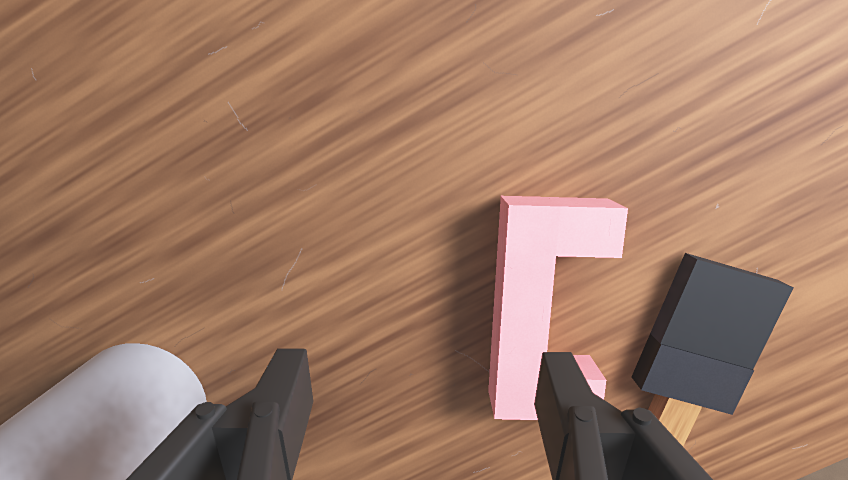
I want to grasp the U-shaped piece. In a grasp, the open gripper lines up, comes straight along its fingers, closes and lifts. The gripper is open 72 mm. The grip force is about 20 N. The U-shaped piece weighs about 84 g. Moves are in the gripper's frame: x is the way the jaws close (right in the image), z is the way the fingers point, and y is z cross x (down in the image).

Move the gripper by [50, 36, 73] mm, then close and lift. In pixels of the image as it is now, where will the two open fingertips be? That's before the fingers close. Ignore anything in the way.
[453, 322] and [605, 324]

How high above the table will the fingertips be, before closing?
19 mm

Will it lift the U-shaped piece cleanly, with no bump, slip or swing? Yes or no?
Yes

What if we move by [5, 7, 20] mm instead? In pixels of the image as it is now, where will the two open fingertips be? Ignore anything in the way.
[336, 351] and [538, 354]

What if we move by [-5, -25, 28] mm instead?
[303, 262] and [515, 264]
